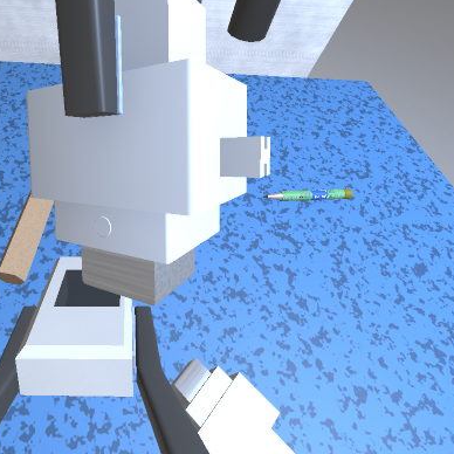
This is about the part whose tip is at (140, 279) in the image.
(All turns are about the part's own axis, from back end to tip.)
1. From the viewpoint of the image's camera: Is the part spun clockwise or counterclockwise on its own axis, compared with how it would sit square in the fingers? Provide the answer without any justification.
clockwise
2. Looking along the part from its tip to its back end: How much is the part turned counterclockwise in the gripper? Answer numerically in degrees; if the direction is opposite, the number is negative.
5.5
